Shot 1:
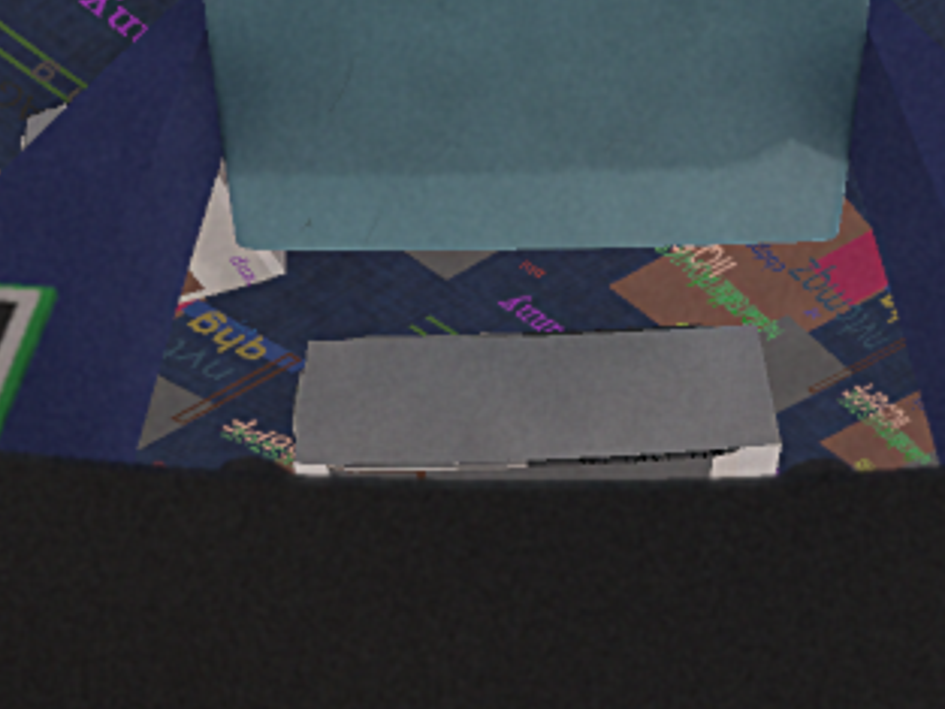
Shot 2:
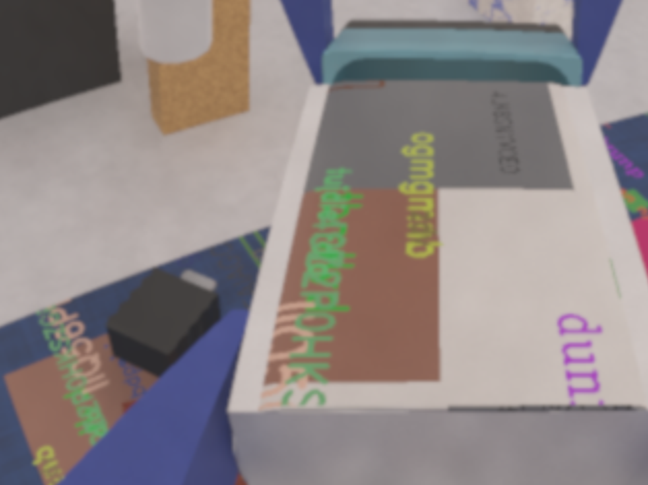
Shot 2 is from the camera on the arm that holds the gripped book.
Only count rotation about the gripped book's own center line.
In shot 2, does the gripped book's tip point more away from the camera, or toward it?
Away
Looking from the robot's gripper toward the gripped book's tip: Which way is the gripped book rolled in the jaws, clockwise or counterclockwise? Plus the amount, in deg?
0°
